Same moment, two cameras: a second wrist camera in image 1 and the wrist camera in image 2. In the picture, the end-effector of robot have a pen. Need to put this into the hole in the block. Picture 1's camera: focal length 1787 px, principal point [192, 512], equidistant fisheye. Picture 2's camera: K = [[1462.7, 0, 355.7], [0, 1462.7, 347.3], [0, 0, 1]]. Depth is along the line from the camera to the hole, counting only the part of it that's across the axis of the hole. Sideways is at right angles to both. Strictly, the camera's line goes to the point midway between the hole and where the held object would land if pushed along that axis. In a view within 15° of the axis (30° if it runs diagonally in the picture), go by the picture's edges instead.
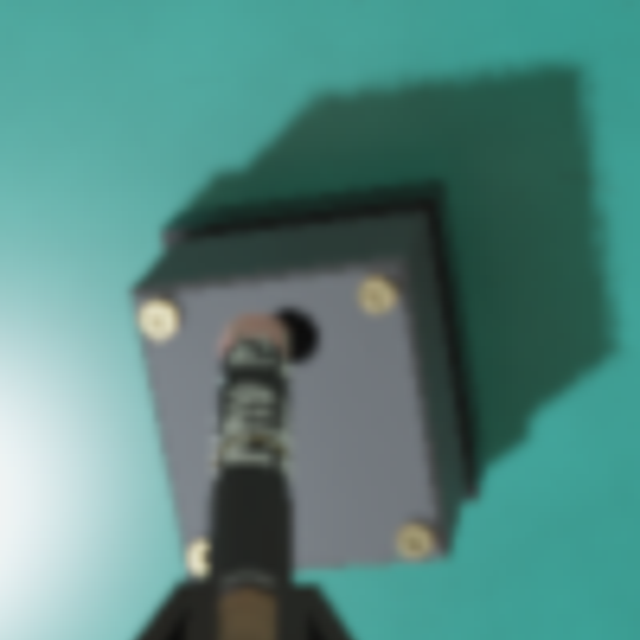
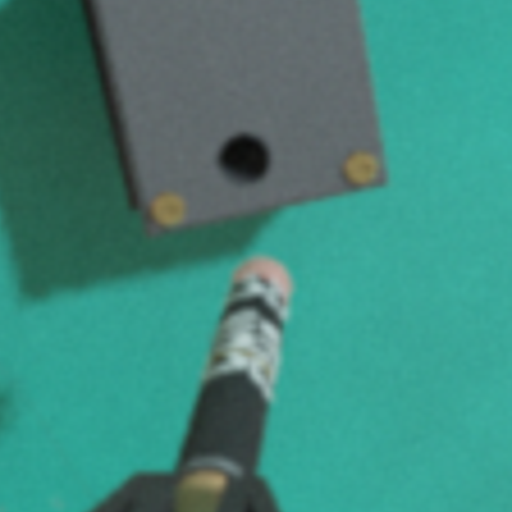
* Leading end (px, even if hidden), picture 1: [255, 341]
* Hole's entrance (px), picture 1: [290, 336]
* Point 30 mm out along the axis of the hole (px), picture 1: [256, 394]
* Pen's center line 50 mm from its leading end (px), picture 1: [251, 473]
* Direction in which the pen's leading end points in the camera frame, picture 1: [0.04, -0.42, 0.91]
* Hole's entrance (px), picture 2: [244, 159]
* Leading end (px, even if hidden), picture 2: [260, 285]
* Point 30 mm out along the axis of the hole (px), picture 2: [263, 195]
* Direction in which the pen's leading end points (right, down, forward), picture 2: [0.01, -0.32, 0.95]
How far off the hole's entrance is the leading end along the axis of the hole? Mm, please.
Hard to tell at this size: about 29 to 61 mm. A closer look would settle it.
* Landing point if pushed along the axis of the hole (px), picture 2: [234, 223]
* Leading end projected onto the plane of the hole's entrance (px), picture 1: [303, 266]
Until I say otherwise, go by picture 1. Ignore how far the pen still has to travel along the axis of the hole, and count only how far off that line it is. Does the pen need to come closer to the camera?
No.
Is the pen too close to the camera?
Yes.
